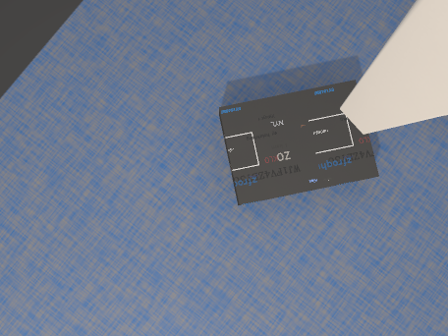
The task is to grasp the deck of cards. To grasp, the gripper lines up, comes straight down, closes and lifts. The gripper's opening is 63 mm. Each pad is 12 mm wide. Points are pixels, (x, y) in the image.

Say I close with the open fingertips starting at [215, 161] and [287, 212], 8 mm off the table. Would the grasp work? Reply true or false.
false
